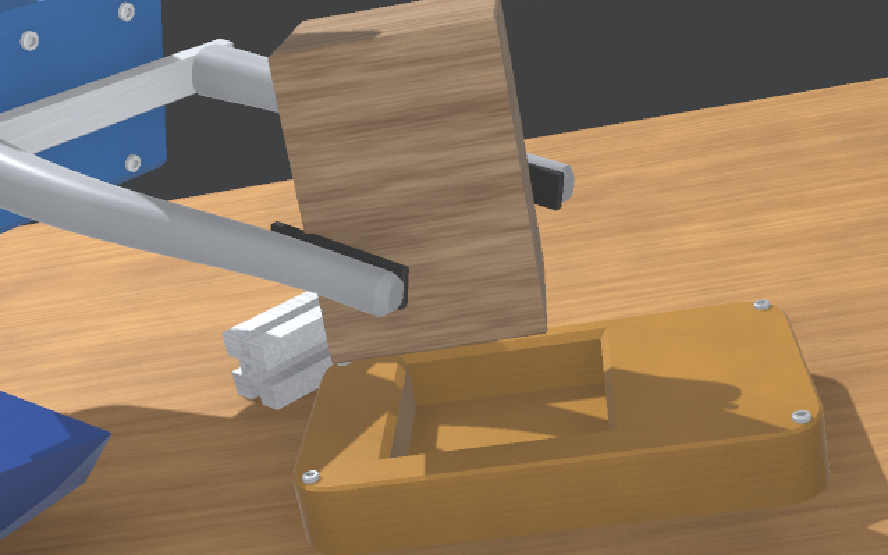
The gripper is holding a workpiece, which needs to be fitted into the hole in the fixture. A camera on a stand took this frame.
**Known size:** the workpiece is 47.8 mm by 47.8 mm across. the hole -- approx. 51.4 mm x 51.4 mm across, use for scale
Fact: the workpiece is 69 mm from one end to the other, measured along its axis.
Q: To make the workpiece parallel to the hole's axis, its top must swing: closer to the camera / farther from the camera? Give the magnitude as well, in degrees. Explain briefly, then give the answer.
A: Leading end at (444, 312)
50 mm back along its center line: (406, 104)
If it were straight, that would be at (405, 108)
The difference has a component of 3.8 px farther from the camera
At about 1.16 px/mm, that's 3.8 / 1.16 = 3.3 mm
Its top leans asin(3.3 / 50) = 4° that way, so its leading end points closer to the camera
Answer: 4 deg closer

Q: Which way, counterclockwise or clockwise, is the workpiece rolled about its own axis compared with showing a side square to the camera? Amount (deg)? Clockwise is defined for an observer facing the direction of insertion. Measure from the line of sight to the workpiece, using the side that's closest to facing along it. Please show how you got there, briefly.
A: Across its leading end, its midline runs from (347, 326) to (543, 297)
Square to the camera, that would run from (346, 330) to (543, 293)
So it's rolled about 6° clockwise
Answer: 6 deg clockwise

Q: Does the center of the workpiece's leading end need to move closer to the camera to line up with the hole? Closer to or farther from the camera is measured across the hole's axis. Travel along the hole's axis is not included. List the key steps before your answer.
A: Leading end at (444, 312), hole at (499, 389)
Gap along the axis ≈ 27.0 mm
Pushed straight in, it lands at (464, 413)
Its miss has a component of 17.5 px closer to the camera
Scale that way ≈ 1.87 px/mm
Offset = 17.5 / 1.87 = 9.4 mm
Answer: No

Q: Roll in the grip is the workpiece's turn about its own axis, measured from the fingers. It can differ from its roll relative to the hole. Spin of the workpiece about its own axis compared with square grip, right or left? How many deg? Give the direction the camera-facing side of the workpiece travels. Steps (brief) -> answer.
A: Across its leading end, its midline runs from (347, 326) to (543, 297)
Square in the fingers, that would run from (366, 306) to (529, 317)
So it's rolled about 31° right
Answer: 31 deg right
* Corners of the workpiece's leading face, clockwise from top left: (357, 293), (542, 266), (545, 333), (335, 363)
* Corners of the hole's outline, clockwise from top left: (405, 357), (599, 331), (608, 426), (387, 454)
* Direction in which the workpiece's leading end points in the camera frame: [0.18, 0.94, 0.28]
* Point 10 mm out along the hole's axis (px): (492, 353)
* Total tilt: 4 deg
